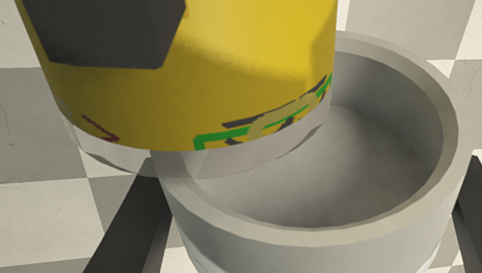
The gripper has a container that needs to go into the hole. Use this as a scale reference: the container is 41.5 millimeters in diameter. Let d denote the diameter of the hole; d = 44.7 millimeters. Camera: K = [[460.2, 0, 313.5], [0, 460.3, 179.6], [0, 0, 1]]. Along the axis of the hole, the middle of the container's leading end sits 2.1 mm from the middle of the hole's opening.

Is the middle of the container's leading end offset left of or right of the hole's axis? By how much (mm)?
left, 17.3 mm
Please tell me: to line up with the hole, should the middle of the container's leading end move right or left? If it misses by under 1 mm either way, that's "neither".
right
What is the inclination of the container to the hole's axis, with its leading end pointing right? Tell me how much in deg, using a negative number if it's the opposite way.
-3
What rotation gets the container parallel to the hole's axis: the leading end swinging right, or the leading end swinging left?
right
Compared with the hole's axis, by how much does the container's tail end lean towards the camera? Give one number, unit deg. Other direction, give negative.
-5
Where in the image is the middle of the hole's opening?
(311,112)
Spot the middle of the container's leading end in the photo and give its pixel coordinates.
(205,103)
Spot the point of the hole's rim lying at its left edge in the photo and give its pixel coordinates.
(176,126)
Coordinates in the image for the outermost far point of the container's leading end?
(206,49)
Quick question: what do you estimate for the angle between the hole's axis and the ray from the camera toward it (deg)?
50°
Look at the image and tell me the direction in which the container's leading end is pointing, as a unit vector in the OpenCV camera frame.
[-0.03, 0.73, 0.68]
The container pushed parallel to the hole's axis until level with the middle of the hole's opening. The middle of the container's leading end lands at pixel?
(207,113)
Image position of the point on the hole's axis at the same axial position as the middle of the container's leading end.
(311,102)
